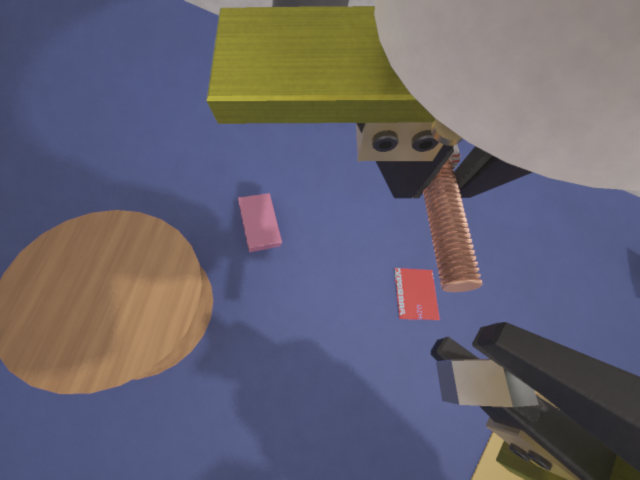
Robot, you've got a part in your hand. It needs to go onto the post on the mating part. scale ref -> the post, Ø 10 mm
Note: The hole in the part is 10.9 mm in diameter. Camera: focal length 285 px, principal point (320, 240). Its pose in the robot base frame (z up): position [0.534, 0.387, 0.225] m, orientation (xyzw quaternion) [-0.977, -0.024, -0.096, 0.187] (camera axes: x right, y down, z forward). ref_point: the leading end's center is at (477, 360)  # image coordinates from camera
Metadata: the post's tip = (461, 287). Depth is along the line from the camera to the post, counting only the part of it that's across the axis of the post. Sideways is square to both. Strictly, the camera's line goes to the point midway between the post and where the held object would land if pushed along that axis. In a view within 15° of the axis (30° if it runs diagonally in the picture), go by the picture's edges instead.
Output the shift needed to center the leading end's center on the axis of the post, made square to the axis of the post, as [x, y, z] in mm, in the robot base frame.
[-0.2, 0.0, 0.1]
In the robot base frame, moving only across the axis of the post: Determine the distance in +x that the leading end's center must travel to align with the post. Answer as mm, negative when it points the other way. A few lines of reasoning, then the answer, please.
Move right ≈ -0.1 mm, along [0.78, 0.04, 0.62]
Move away from the camera ≈ -0.2 mm, along [0.62, -0.05, -0.78]
x: -0.1 × 0.78 + -0.2 × 0.62 = -0.2 mm
=> -0.2
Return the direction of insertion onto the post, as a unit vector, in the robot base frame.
[0.00, 1.00, -0.06]
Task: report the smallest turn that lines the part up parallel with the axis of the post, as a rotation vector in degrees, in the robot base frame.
[0, 0, 0]
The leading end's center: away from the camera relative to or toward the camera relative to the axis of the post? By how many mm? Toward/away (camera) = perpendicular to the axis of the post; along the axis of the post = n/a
0.2 mm away
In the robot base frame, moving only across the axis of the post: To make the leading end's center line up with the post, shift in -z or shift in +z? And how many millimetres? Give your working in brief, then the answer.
Move right ≈ -0.1 mm, along [0.78, 0.04, 0.62]
Move away from the camera ≈ -0.2 mm, along [0.62, -0.05, -0.78]
z: -0.1 × 0.62 + -0.2 × -0.78 = 0.1 mm
=> 0.1 mm +z
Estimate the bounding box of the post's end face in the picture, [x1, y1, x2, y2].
[441, 282, 482, 292]
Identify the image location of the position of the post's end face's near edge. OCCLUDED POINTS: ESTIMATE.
(460, 282)
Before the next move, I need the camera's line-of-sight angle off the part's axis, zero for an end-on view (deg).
88
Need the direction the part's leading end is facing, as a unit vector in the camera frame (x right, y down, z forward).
[0.00, -0.90, 0.43]
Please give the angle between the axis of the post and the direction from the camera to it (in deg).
76
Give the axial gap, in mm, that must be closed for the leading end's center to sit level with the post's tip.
17.2 mm
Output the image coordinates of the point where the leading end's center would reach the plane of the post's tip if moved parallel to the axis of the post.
(462, 287)
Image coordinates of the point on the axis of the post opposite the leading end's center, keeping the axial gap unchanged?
(477, 360)
